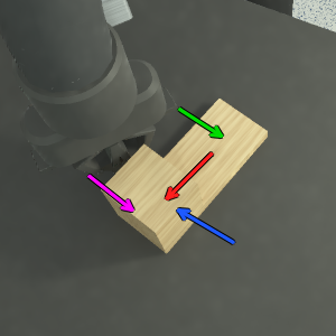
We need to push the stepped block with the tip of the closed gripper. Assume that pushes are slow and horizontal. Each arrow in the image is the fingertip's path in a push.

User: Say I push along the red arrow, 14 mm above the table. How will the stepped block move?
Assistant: It slides along with almost no turn.
